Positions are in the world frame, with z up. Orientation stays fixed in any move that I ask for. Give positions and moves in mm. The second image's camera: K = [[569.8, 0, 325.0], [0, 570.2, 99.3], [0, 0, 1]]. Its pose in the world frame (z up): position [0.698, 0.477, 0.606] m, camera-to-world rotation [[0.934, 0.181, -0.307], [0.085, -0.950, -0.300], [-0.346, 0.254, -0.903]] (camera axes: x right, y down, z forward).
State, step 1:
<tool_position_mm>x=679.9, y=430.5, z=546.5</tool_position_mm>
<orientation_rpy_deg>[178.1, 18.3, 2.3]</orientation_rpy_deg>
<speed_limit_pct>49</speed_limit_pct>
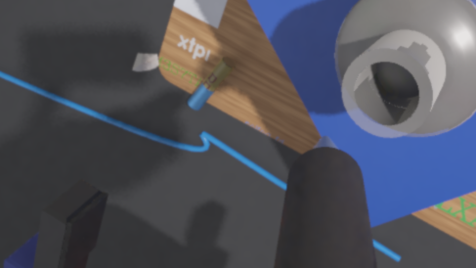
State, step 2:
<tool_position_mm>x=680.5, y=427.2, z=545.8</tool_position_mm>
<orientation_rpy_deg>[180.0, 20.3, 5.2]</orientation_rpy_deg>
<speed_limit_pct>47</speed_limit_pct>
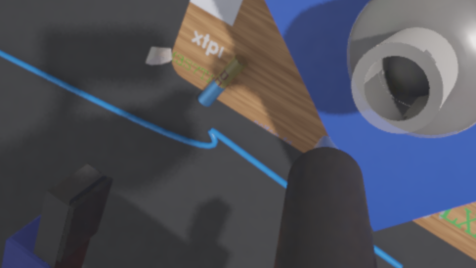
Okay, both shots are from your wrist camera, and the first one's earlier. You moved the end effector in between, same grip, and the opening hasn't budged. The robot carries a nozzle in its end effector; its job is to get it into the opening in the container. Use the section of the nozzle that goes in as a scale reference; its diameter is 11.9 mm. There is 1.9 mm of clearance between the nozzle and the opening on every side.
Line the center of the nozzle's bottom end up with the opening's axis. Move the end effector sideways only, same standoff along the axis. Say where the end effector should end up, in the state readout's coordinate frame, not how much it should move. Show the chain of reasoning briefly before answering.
Now at x=680.5, y=427.2, z=545.8
Move by x=13.7, y=13.4, z=0.0
x: 680.5 + 13.7 = 694.2
y: 427.2 + 13.4 = 440.6
z: 545.8 + 0.0 = 545.8
So: x=694.2, y=440.6, z=545.8

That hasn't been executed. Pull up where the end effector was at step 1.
x=679.9, y=430.5, z=546.5

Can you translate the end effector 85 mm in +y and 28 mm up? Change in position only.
x=0.0, y=85.0, z=28.0
